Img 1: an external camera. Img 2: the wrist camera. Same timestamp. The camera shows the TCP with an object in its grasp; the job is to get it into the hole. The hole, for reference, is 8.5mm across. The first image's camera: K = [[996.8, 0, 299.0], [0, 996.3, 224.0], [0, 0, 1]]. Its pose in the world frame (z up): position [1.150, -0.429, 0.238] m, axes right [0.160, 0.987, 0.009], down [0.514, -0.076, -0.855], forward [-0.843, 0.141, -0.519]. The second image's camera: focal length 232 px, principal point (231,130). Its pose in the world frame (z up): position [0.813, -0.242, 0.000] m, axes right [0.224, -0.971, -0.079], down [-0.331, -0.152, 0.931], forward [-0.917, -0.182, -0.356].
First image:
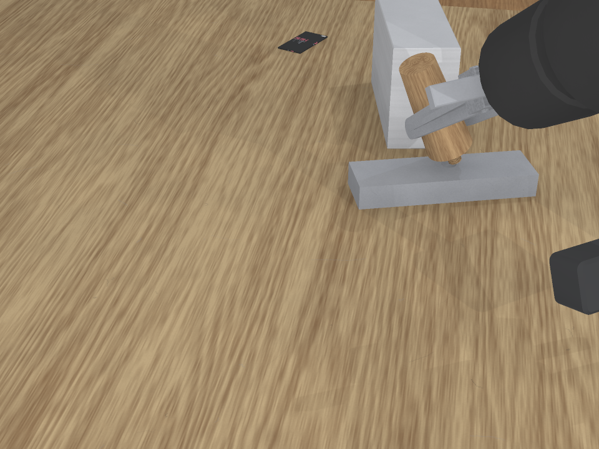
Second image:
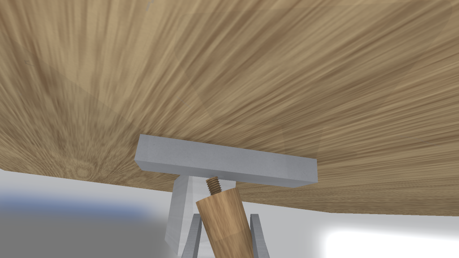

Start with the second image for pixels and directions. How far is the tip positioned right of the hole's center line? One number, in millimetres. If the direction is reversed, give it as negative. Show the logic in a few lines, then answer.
Tip at (211,178), hole at (218,176)
Gap along the axis ≈ 1.6 mm
Pushed straight in, it lands at (211,175)
Its miss has a component of 6.3 px left
Scale that way ≈ 1.64 px/mm
Offset = 6.3 / 1.64 = 3.8 mm
=> -3.8
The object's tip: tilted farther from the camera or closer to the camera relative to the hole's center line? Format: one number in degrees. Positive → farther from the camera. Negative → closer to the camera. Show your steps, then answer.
If it were straight, the object would be seen about 81° from end-on
It's seen about 83° from end-on
Its tail end leans 83 - 81 = 2° farther from the camera, so its tip points closer to the camera
=> -2
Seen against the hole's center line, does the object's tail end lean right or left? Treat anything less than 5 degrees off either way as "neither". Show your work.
Tip at (211,178)
30 mm back along its center line: (227,228)
If it were straight, that would be at (205,232)
The difference has a component of 21.8 px right
At about 1.76 px/mm, that's 21.8 / 1.76 = 12.4 mm
Its tail end leans asin(12.4 / 30) = 24° that way, so its tip points left
=> right
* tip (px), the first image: (455,160)
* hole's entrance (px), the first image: (448,163)
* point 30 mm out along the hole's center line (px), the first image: (453,115)
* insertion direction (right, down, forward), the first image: [-0.01, 0.85, 0.52]
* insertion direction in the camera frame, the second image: [0.08, -0.93, 0.36]
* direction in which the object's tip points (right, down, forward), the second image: [-0.34, -0.90, 0.29]
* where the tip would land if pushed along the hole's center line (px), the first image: (454,162)
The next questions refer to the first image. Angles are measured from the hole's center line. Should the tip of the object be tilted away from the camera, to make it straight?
No
